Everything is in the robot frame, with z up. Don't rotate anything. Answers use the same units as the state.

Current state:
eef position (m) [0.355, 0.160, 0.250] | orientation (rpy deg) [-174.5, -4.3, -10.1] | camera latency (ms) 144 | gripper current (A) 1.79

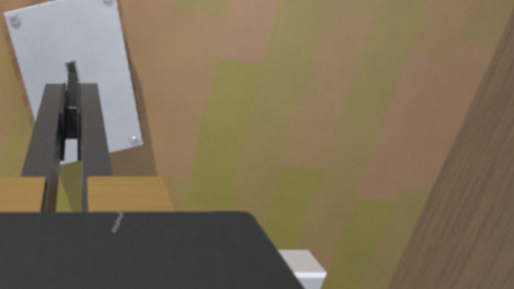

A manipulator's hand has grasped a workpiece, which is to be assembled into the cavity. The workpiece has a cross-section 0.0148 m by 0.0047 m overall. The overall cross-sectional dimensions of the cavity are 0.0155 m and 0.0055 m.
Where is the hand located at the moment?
[0.355, 0.160, 0.250]
